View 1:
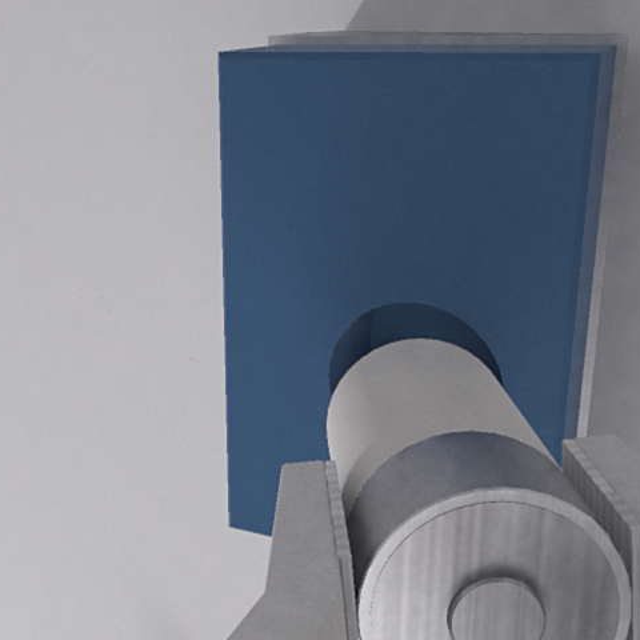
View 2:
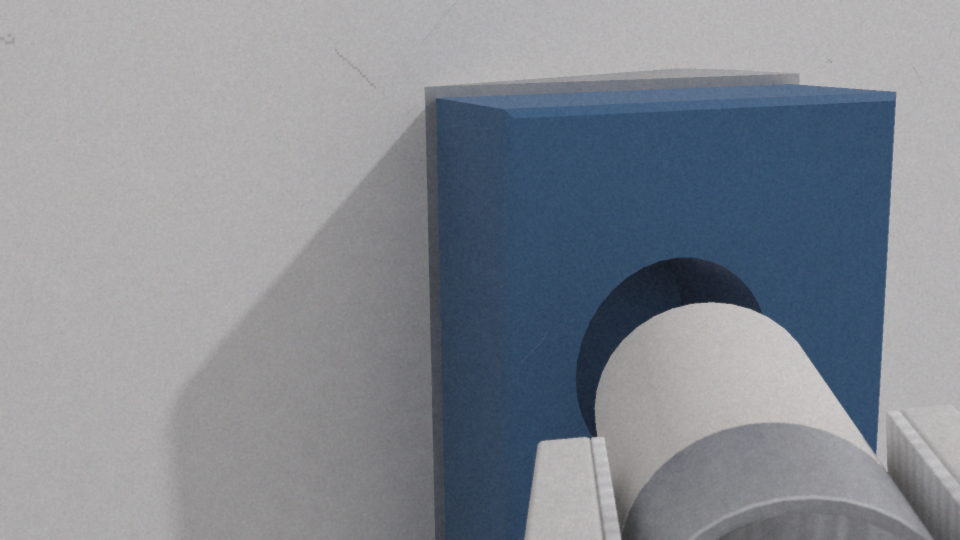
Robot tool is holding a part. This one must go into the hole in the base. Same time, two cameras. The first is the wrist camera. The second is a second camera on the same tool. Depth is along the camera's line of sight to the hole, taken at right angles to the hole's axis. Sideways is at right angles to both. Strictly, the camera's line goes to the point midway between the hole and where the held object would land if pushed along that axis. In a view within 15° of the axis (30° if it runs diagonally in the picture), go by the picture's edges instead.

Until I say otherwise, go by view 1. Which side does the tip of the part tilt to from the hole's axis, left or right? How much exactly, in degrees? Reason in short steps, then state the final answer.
Tip at (416, 424)
50 mm back along its center line: (494, 615)
If it were straight, that would be at (283, 614)
The difference has a component of 204.0 px right
At about 10.28 px/mm, that's 204.0 / 10.28 = 19.8 mm
Its back end leans asin(19.8 / 50) = 23° that way, so its tip points left
Final answer: 23° left
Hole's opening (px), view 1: (413, 388)
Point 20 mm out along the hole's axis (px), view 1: (374, 437)
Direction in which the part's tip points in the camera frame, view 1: [0.04, -0.26, 0.97]
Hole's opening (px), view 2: (675, 365)
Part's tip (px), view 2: (705, 407)
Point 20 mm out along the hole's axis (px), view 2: (765, 411)
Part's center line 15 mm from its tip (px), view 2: (727, 461)
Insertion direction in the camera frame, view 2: [-0.36, -0.18, 0.91]
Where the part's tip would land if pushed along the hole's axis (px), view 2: (644, 374)
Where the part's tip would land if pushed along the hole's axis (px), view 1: (441, 388)

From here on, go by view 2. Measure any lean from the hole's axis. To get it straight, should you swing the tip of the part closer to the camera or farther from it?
closer

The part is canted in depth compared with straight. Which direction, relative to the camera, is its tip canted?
Away from the camera
